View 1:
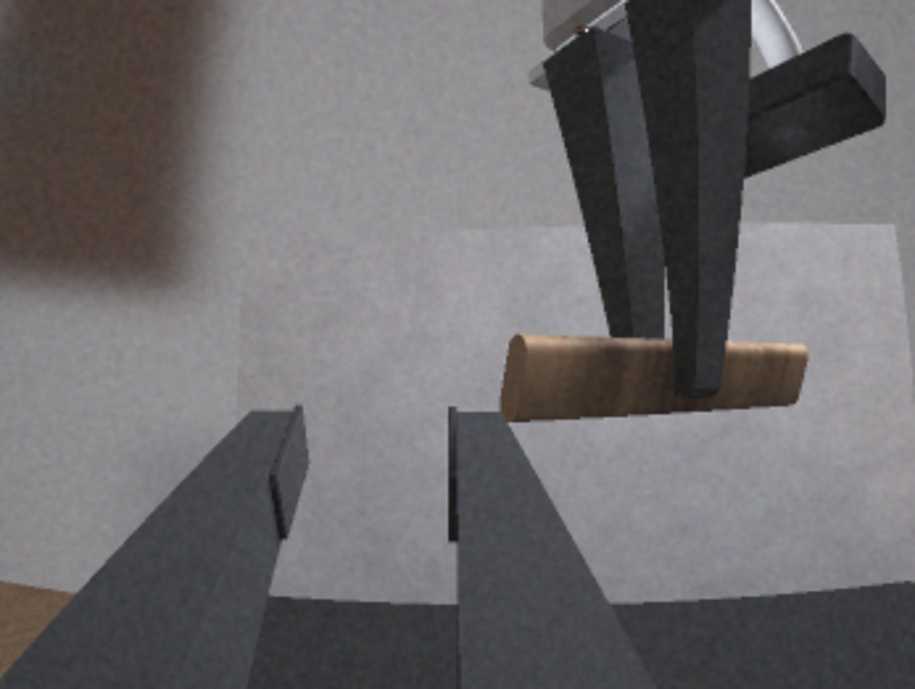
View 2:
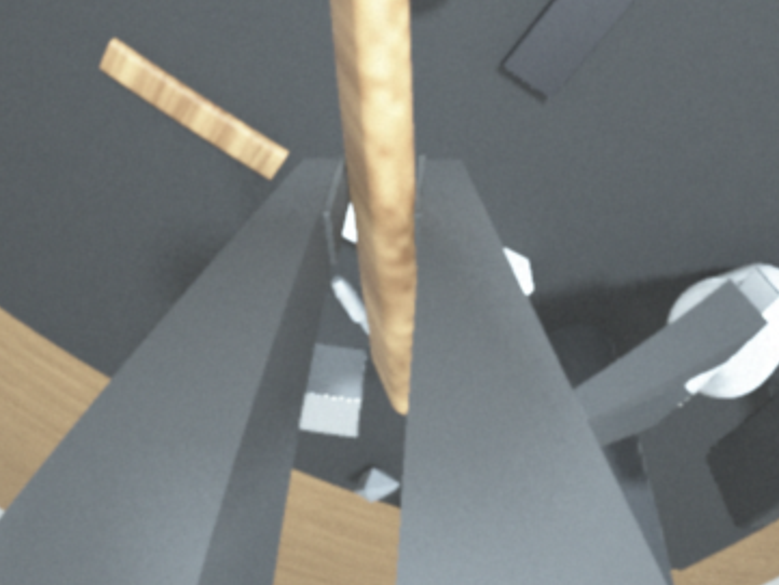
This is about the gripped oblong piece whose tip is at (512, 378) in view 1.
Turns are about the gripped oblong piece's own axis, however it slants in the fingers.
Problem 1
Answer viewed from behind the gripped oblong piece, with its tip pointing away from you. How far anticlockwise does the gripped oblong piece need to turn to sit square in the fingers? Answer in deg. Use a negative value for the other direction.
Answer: -23
